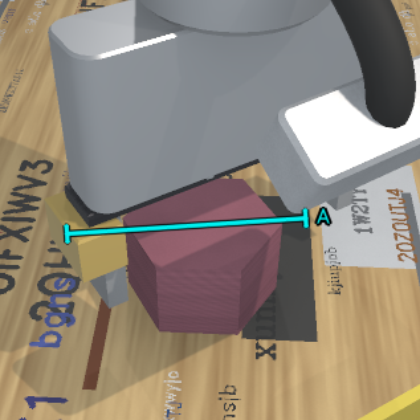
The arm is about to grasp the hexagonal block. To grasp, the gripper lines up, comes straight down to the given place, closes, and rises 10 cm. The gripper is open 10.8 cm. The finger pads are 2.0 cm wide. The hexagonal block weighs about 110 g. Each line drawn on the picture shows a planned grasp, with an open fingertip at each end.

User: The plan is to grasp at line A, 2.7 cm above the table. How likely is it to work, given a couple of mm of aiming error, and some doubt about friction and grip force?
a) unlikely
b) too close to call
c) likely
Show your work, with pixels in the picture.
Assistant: Open fingertips: [67, 233] and [305, 218]
Way in: clear.
The fingers overlap it by 1.3 cm from their tips.
Width at the pads: 6.4 cm
Once gripped, the pads press on it about 10° from head-on.
Weight: about 110 g
Center of mass: [202, 253], 1.1 cm horizontally from the middle of where it's gripped
The pads can hold that.
Answer: c
